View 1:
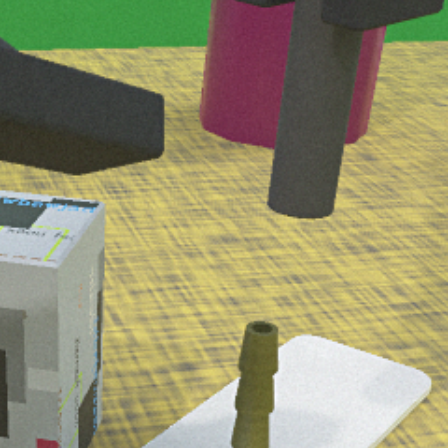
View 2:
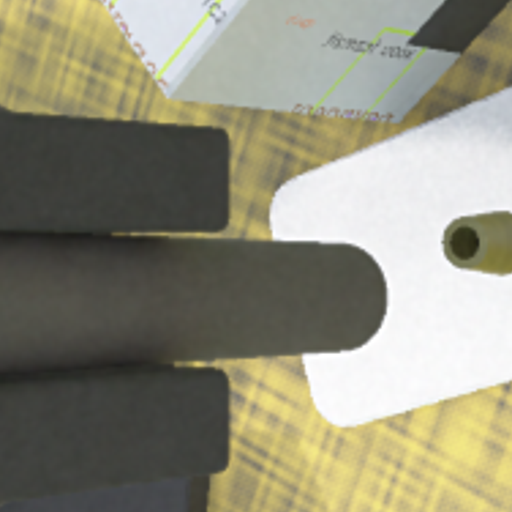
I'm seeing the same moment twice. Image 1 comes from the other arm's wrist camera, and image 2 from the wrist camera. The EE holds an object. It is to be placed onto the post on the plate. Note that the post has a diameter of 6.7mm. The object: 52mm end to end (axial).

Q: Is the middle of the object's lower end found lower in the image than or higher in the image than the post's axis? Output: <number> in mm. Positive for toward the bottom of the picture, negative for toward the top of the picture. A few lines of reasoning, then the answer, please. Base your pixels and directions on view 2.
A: Leading end at (342,297), post at (464,242)
Gap along the axis ≈ 21.4 mm
Pushed straight on, it lands at (467,292)
Its miss has a component of 49.7 px toward the bottom of the picture
Scale that way ≈ 10.2 px/mm
Offset = 49.7 / 10.2 = 4.9 mm
Final answer: 4.9
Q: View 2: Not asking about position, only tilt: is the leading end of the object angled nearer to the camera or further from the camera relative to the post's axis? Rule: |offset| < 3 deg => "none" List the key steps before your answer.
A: If it were straight, the object would be seen about 35° from end-on
It's seen about 31° from end-on
Its back end leans 35 - 31 = 4° nearer to the camera, so its leading end points further from the camera
Final answer: Further
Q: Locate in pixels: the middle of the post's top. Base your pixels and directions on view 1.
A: (261,328)
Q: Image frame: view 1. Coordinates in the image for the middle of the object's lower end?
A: (299,209)
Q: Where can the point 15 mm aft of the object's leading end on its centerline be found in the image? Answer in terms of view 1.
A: (315,104)
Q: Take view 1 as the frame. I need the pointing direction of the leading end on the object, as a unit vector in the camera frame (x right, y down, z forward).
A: [-0.08, 0.89, 0.46]
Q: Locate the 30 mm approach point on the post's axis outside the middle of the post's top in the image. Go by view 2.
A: (280,241)
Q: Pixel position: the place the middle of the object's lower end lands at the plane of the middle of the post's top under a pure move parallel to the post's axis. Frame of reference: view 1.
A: (284,339)
